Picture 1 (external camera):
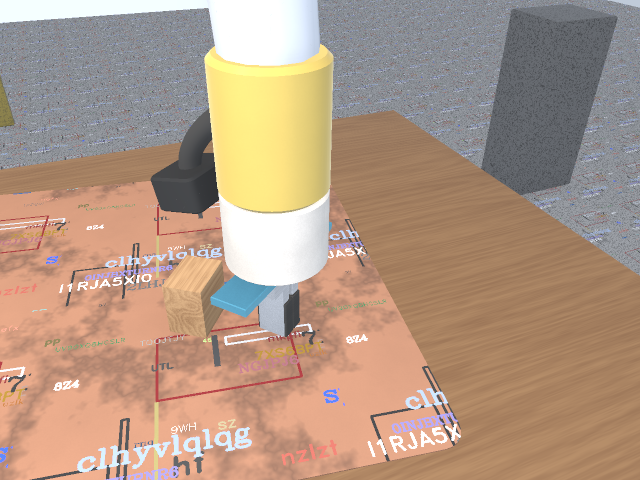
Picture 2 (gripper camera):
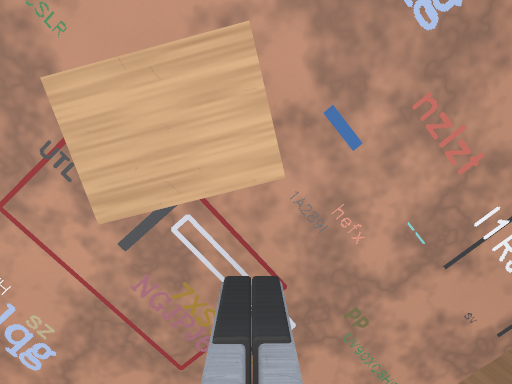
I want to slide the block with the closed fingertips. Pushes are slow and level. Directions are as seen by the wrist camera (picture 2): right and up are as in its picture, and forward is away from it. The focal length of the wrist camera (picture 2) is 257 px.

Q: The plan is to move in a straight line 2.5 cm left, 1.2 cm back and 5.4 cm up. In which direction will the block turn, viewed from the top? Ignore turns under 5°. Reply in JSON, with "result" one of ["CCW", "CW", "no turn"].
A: {"result": "CW"}
